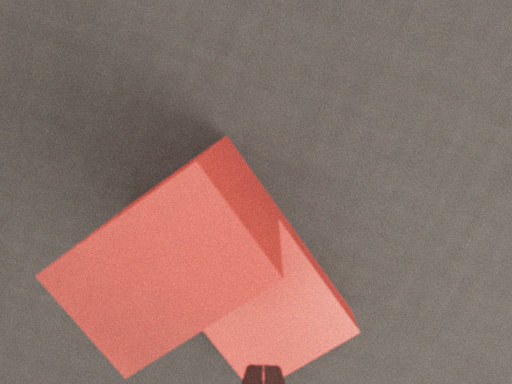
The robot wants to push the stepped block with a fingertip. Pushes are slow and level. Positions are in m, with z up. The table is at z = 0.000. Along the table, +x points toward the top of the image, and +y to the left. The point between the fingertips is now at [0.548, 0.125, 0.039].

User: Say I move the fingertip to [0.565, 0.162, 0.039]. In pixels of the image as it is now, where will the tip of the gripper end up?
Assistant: [140, 316]

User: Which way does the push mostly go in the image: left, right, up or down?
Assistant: left

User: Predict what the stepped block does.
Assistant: It slides, and turns clockwise by about 15° (seen from above).

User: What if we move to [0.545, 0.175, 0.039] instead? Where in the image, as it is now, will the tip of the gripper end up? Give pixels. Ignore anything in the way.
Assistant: [100, 373]
